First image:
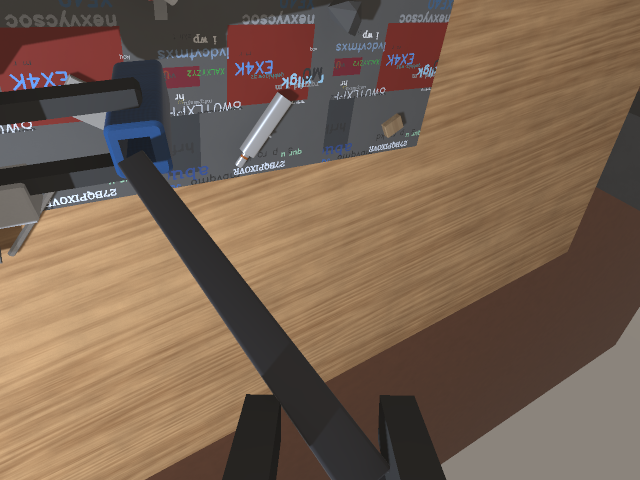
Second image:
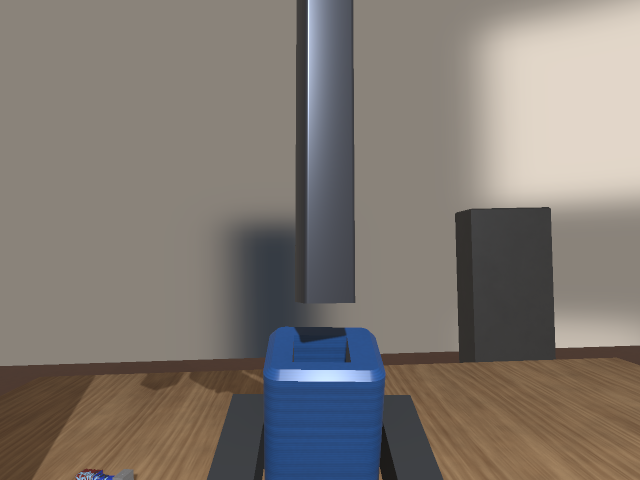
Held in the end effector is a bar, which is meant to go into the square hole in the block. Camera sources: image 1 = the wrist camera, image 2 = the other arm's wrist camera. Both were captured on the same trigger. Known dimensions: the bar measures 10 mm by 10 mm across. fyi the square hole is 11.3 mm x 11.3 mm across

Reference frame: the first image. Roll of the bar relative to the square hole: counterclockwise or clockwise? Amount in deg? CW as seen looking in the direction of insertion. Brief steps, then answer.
Across its tip, its midline runs from (123, 174) to (149, 160)
Matched to the square hole, that would run from (122, 171) to (150, 162)
So it's rolled about 13° counterclockwise
Answer: 13 deg counterclockwise
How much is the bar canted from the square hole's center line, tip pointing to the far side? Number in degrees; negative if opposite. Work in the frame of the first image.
6
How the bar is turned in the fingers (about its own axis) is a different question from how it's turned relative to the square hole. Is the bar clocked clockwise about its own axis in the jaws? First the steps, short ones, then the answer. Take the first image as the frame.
Across its tip, its midline runs from (123, 174) to (149, 160)
Square in the fingers, that would run from (122, 171) to (150, 163)
So it's rolled about 13° counterclockwise
Answer: no
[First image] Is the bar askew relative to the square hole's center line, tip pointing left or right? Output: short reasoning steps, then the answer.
Tip at (136, 167)
50 mm back along its center line: (193, 244)
If it were straight, that would be at (131, 263)
The difference has a component of 60.0 px right
At about 3.62 px/mm, that's 60.0 / 3.62 = 16.6 mm
Its back end leans asin(16.6 / 50) = 19° that way, so its tip points left
Answer: left
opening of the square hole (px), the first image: (137, 151)
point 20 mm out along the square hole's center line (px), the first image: (136, 182)
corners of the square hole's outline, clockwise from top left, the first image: (117, 140), (149, 136), (156, 162), (125, 166)
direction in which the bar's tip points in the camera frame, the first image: [-0.57, -0.55, 0.61]
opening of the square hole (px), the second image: (321, 348)
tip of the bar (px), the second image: (324, 302)
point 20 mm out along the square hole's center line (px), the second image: (323, 253)
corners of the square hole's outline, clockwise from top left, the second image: (294, 335), (346, 335), (351, 362), (292, 361)
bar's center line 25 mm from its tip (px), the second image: (324, 177)
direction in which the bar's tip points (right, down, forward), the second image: [0.00, 1.00, -0.09]
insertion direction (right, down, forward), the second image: [-0.02, 0.97, 0.26]
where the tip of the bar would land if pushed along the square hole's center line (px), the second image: (322, 348)
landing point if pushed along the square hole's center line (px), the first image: (137, 152)
